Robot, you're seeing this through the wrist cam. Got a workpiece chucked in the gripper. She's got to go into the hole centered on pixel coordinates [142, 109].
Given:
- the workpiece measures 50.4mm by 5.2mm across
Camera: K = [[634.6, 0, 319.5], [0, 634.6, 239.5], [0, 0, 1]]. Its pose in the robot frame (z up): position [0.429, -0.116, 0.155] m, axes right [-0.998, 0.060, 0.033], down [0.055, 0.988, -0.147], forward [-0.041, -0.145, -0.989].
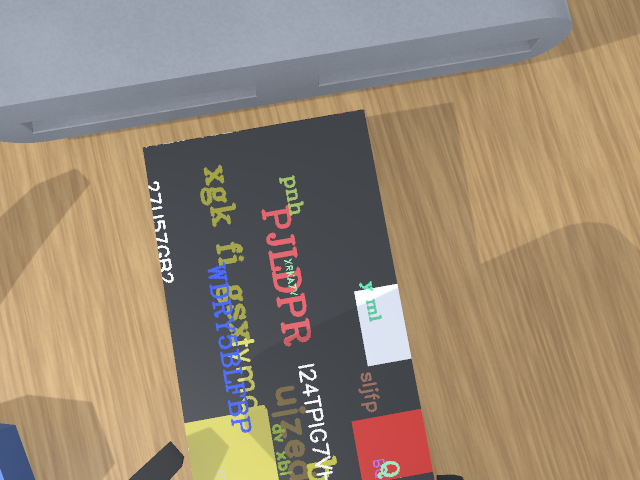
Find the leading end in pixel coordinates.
[254, 131]
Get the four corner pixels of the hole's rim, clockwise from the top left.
[20, 123], [254, 85], [256, 96], [33, 133]
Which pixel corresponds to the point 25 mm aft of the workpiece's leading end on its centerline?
[273, 238]
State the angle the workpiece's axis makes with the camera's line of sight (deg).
73
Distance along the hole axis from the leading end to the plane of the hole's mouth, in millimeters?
9 mm
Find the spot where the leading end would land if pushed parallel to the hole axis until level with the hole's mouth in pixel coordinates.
[248, 93]
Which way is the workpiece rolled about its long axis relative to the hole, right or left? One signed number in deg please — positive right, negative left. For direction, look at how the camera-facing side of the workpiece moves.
-2
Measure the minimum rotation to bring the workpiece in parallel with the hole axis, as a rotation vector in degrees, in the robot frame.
[2, 0, 0]
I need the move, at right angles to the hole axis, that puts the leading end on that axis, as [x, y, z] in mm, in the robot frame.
[24.0, 3.0, 0.6]
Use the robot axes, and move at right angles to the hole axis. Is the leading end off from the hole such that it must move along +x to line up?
yes
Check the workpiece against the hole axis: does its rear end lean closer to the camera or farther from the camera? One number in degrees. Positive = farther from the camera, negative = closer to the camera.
2
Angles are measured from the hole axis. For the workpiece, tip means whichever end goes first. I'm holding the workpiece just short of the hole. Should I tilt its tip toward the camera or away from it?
Away from the camera.
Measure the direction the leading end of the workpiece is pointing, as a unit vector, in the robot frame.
[0.12, -0.99, 0.03]
